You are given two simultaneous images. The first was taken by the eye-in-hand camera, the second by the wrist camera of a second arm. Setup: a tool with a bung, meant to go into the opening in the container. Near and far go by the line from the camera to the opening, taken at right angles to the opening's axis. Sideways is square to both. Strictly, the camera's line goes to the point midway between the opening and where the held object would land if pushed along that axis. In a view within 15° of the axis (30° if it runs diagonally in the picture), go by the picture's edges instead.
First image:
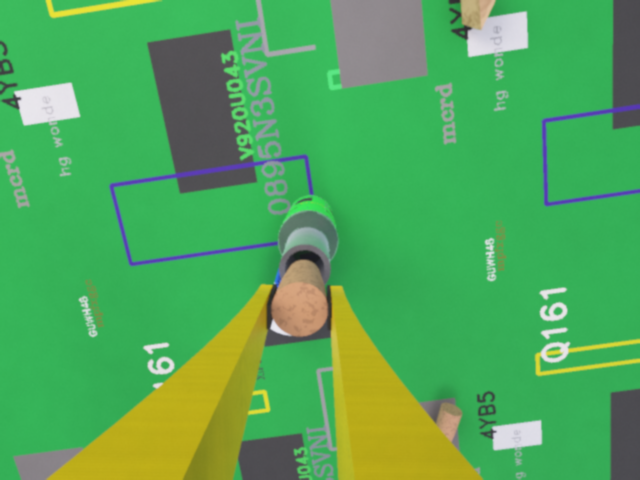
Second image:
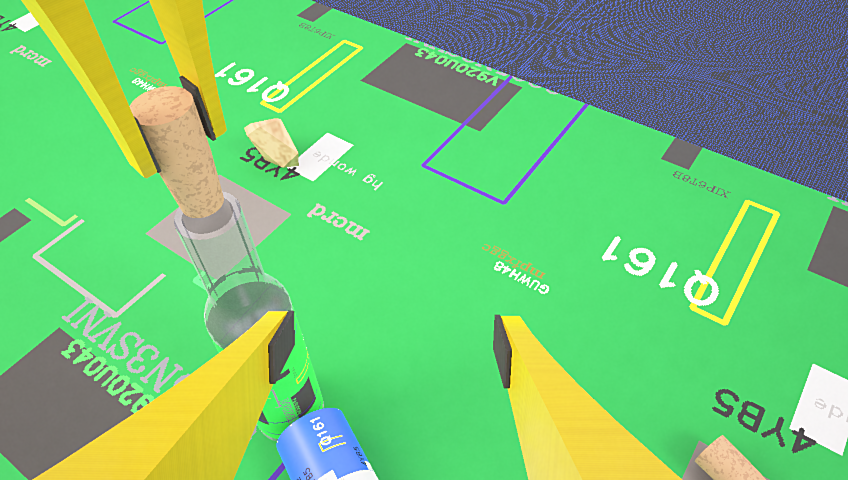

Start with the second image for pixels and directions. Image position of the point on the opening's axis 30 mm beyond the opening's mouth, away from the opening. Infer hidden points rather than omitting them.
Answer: (178, 145)
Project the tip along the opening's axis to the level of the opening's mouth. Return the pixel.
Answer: (208, 216)
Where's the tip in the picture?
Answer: (202, 202)
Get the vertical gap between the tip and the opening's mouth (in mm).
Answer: 6.5
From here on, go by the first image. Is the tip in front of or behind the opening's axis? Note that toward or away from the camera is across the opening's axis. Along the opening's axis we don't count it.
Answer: Behind
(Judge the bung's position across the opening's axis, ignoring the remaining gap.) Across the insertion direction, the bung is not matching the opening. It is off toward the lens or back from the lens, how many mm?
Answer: Back from the lens, 0.9 mm.
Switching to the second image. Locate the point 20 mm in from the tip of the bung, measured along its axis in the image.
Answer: (182, 155)
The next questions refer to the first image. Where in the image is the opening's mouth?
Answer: (304, 269)
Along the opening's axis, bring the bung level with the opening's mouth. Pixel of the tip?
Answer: (304, 271)
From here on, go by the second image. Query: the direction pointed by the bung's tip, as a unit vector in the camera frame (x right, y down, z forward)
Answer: [0.05, 0.66, 0.75]
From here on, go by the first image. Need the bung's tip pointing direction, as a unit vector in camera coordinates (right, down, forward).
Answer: [-0.01, -0.18, 0.98]
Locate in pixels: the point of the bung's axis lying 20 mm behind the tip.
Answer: (301, 291)
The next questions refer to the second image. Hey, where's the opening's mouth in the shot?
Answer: (207, 214)
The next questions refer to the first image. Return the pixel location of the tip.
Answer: (303, 276)
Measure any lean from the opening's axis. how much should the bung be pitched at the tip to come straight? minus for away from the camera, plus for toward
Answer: +2°
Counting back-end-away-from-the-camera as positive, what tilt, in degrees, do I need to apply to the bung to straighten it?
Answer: 2 degrees
